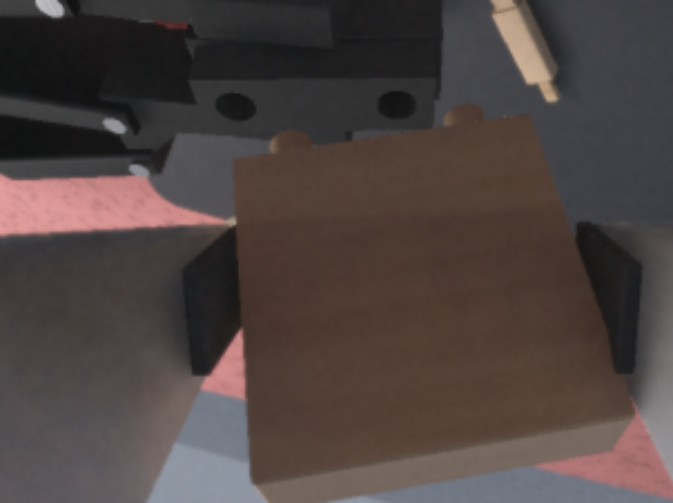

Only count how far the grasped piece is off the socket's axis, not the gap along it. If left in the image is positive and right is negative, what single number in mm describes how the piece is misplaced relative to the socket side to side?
-11 mm
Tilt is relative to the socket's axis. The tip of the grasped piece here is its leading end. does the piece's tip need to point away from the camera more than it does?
no
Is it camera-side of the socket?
Yes.
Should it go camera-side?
No.
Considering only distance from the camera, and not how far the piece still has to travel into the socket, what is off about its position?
It is too close to the camera
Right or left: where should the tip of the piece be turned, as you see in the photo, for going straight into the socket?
right
